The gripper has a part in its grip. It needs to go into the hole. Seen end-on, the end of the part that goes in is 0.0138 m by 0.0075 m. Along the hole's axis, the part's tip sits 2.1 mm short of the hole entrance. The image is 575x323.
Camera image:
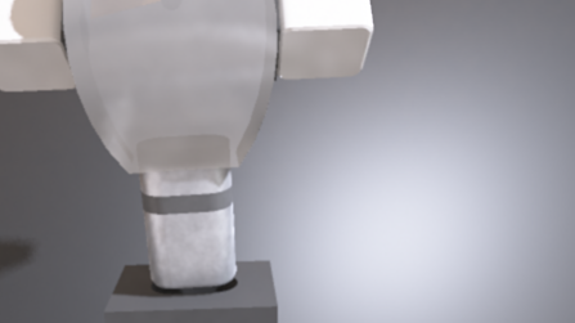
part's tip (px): (193, 276)
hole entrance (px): (194, 283)
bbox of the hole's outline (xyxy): [150, 274, 237, 294]
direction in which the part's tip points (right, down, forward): [0.04, 0.91, 0.41]
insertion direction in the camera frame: [0.03, 0.95, 0.32]
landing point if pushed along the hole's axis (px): (194, 288)
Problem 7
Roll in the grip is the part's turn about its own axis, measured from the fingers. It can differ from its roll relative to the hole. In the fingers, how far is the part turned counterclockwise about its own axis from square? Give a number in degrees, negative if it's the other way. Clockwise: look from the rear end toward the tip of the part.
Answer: +2
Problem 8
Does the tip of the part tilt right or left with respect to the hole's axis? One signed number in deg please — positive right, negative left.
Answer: +1
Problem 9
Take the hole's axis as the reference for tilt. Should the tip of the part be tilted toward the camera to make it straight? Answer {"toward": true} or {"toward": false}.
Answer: {"toward": true}
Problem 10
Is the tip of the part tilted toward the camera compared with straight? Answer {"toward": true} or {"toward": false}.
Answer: {"toward": false}
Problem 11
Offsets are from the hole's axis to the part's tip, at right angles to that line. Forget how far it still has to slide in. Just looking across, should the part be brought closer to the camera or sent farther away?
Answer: farther away
